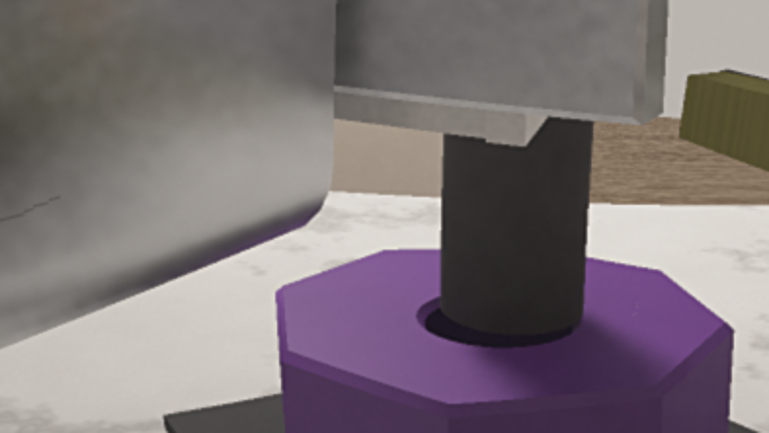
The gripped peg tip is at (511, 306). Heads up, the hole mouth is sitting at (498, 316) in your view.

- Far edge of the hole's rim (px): (499, 292)
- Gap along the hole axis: 1.5 mm
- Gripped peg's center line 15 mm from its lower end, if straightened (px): (512, 218)
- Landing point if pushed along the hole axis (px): (511, 314)
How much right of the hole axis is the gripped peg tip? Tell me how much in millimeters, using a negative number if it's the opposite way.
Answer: +2.1
